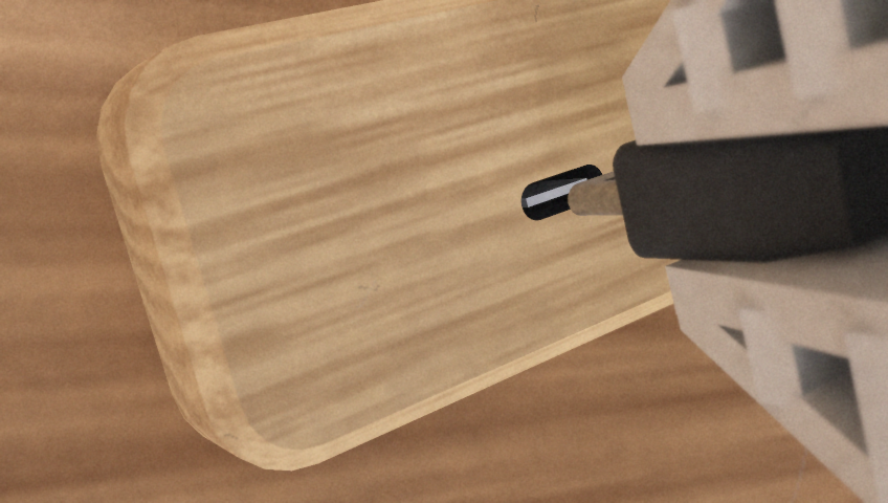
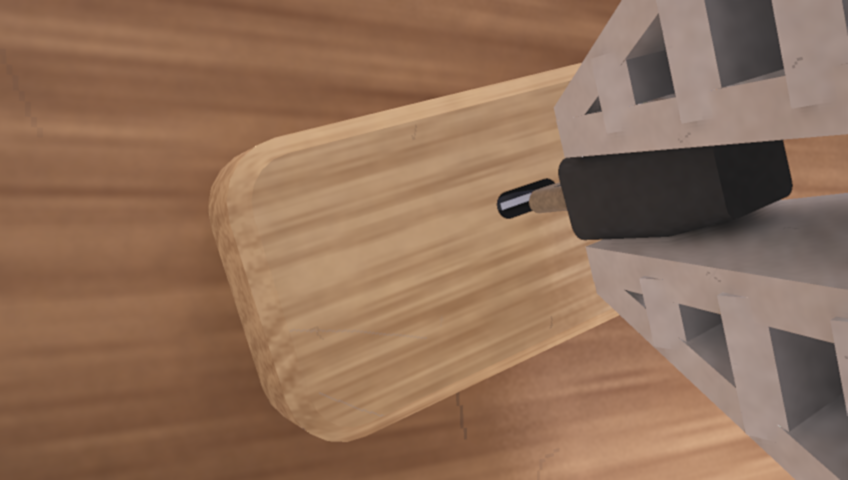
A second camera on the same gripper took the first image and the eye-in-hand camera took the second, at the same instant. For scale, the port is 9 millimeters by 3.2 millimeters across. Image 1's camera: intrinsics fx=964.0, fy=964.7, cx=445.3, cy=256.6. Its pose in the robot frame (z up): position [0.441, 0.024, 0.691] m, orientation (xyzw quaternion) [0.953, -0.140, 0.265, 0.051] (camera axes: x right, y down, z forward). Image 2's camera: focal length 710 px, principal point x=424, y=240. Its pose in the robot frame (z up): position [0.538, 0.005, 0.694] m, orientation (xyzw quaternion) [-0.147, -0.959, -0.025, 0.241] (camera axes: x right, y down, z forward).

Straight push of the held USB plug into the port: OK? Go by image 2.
Yes. It's lined up and straight, so guide it straight in.
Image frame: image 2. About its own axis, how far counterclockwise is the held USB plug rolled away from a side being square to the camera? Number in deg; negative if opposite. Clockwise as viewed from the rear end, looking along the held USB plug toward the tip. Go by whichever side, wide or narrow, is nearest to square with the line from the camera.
+9
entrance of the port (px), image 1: x=563, y=191
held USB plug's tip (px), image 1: x=606, y=189
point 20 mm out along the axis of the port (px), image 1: x=754, y=181
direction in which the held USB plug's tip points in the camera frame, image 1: [-0.52, -0.03, 0.85]
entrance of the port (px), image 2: x=528, y=198
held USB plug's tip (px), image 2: x=557, y=194
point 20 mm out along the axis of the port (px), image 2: x=661, y=181
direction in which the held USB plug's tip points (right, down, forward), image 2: [-0.47, 0.03, 0.88]
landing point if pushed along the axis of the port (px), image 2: x=528, y=198
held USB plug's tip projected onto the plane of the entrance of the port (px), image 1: x=563, y=191
